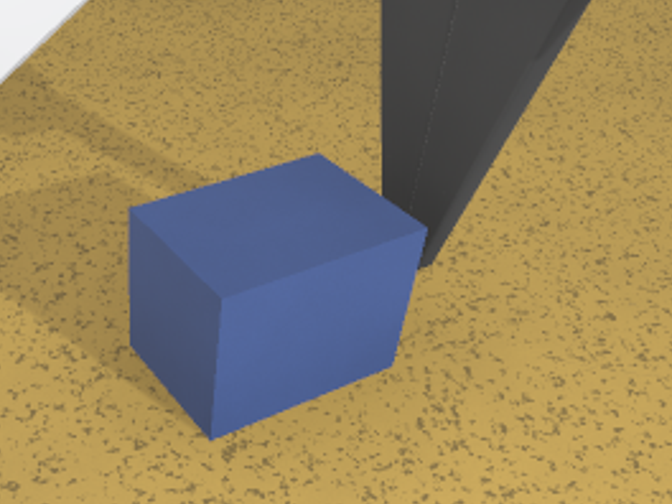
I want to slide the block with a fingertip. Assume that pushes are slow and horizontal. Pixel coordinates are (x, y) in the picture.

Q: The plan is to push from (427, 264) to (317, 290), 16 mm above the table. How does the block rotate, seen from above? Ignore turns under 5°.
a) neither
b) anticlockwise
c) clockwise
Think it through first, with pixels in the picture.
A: In the picture, it goes mostly left.
The center of mass is at (266, 291). Projected to the push's height, it's at (265, 301).
The push's line passes through the center of mass.
Pushing left, through the center of mass, slides it with almost no turn.
Answer: a
